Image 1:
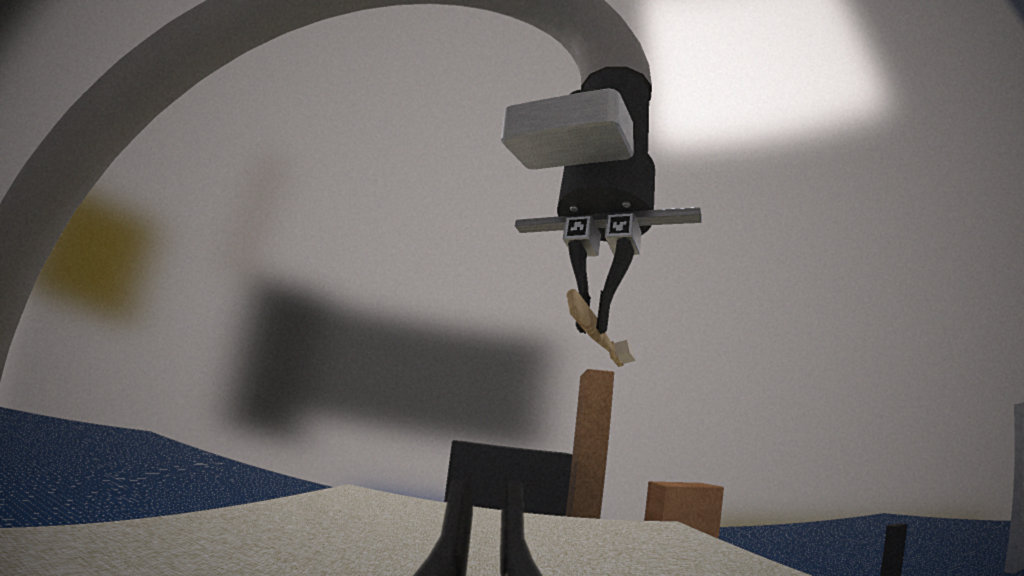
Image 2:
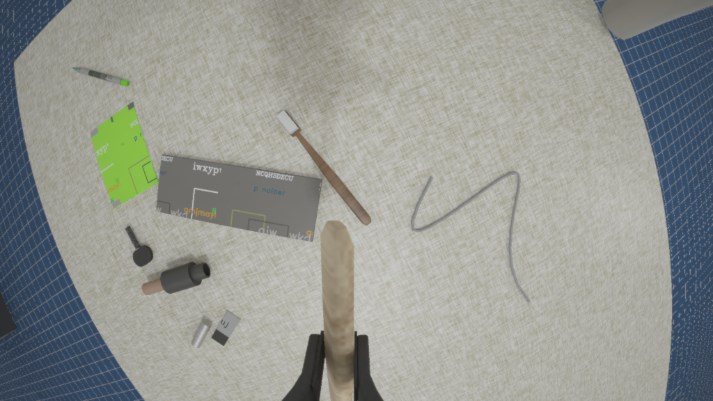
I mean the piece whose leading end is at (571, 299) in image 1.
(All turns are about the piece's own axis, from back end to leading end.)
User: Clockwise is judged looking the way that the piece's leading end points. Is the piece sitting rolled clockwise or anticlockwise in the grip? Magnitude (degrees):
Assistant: 17° clockwise
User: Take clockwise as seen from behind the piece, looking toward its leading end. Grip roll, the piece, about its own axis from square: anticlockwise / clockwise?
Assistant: clockwise
